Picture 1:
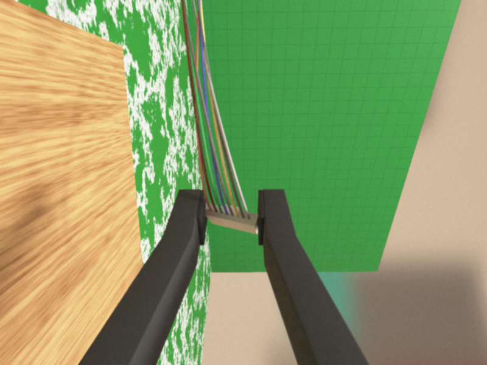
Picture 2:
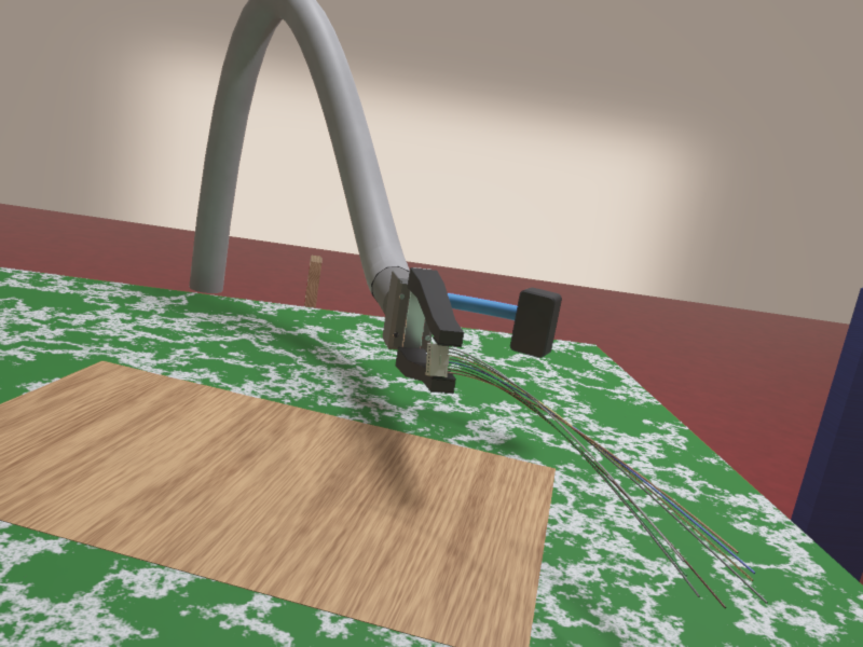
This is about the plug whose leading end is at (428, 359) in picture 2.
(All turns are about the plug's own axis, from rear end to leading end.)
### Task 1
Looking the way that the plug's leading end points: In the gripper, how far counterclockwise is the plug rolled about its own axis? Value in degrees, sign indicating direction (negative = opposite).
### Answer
-15
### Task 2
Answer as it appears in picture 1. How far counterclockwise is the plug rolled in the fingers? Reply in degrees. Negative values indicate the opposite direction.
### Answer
-15
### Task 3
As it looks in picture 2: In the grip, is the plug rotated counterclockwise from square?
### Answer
Yes
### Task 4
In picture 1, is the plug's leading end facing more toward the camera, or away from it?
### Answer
Away
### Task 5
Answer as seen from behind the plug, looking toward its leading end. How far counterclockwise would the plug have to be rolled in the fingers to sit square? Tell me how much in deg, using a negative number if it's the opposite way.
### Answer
15
